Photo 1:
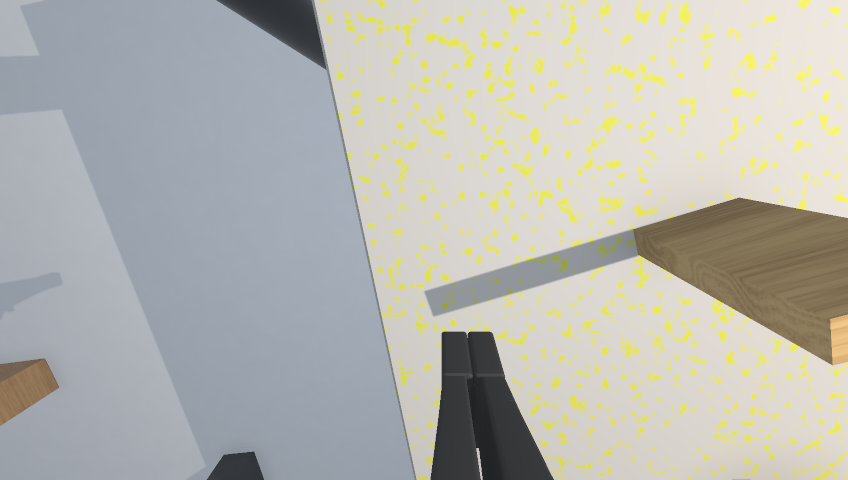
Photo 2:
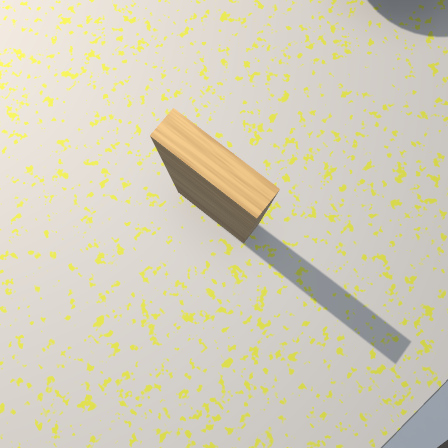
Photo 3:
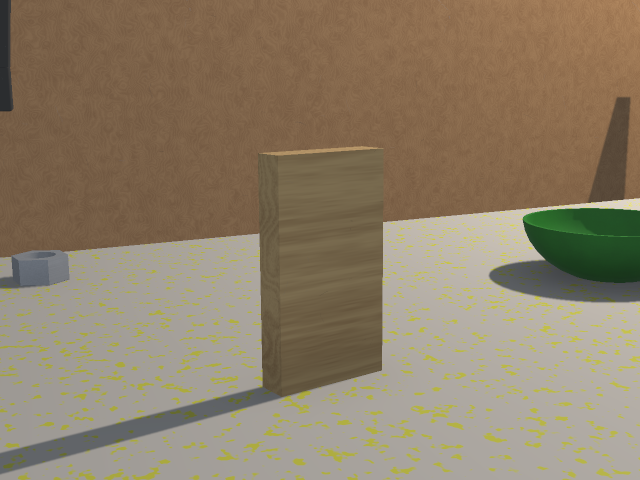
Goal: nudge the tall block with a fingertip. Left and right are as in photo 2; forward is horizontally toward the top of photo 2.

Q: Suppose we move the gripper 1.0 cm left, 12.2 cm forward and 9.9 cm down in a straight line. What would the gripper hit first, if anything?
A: Nothing
